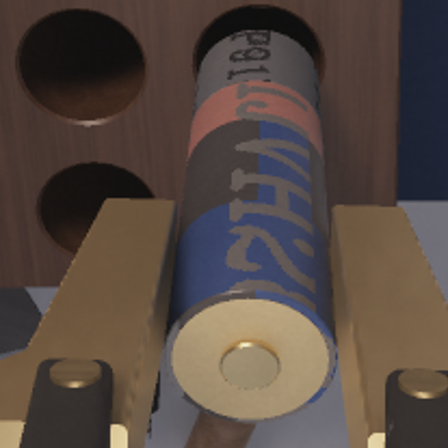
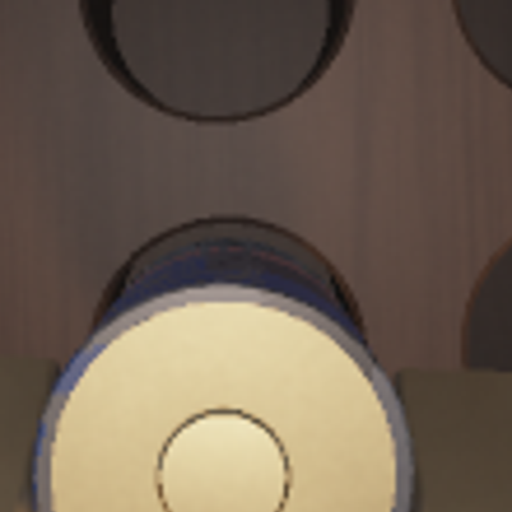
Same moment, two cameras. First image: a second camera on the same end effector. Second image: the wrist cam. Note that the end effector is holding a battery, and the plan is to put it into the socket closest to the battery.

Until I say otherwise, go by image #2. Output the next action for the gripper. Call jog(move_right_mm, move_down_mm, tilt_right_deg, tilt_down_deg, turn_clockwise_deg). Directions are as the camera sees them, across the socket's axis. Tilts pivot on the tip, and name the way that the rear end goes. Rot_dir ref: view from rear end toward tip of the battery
jog(0.0, -0.2, 0, 0, 0)
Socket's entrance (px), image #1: (258, 64)
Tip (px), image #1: (258, 83)
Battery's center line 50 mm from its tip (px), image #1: (253, 259)
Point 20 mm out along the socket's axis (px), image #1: (257, 120)
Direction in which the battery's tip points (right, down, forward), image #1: [0.01, -0.46, 0.89]
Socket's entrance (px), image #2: (227, 356)
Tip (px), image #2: (227, 366)
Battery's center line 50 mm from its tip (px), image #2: (225, 434)
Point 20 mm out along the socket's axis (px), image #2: (227, 378)
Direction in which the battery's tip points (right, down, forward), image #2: [0.00, 0.04, 1.00]
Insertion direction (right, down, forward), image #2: [0.00, 0.03, 1.00]
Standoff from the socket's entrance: 7.3 mm
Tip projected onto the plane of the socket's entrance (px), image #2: (228, 358)
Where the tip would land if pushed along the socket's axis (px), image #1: (258, 63)
